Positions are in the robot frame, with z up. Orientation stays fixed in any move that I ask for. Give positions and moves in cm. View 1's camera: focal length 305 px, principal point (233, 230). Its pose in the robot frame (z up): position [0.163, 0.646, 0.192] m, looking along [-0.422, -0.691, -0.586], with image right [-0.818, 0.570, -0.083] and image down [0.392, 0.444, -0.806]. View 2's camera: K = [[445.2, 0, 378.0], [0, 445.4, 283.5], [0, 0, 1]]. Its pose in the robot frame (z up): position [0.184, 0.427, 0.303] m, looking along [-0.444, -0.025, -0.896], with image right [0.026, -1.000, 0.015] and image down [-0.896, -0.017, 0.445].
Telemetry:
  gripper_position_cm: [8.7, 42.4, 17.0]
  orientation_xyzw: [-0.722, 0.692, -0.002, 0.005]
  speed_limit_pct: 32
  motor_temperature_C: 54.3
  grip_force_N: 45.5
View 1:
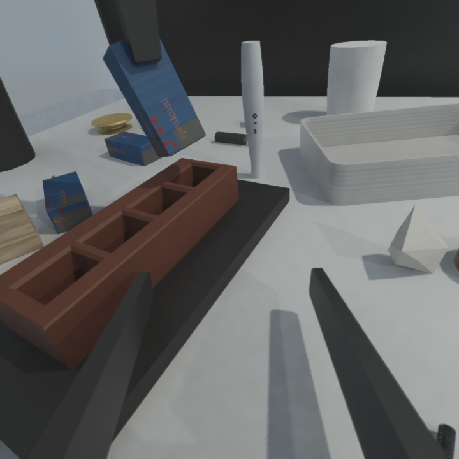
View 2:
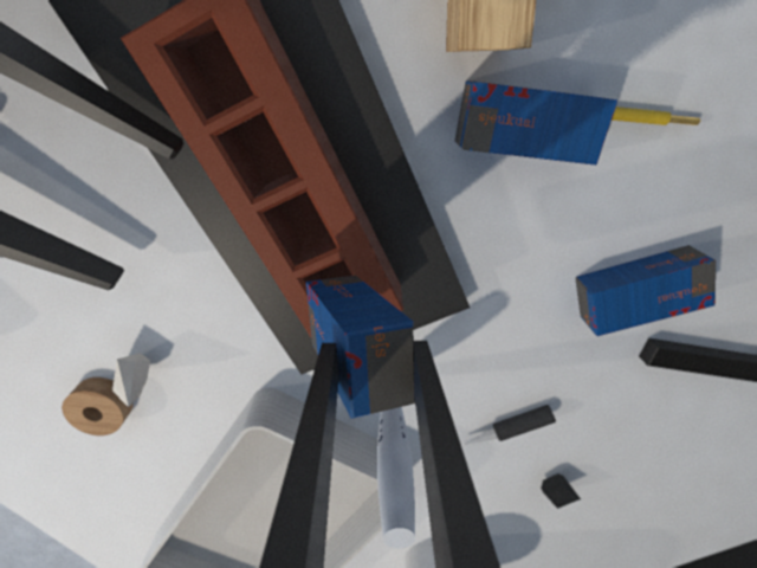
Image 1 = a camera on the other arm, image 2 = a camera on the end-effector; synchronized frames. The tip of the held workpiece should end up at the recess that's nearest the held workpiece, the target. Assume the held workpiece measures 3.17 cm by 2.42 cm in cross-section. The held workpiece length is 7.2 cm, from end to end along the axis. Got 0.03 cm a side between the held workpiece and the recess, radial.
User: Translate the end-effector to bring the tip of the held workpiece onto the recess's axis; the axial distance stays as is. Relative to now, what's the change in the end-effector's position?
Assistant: [-0.4, 0.0, 0.0]
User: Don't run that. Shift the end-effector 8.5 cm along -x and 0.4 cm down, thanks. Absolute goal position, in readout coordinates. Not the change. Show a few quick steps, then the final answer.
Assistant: Now at [8.7, 42.4, 17.0]
Move by [-8.5, 0.0, -0.4]
x: 8.7 - 8.5 = 0.2
y: 42.4 + 0.0 = 42.4
z: 17.0 - 0.4 = 16.6
Final answer: [0.2, 42.4, 16.6]
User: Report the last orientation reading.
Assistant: [-0.722, 0.692, -0.002, 0.005]
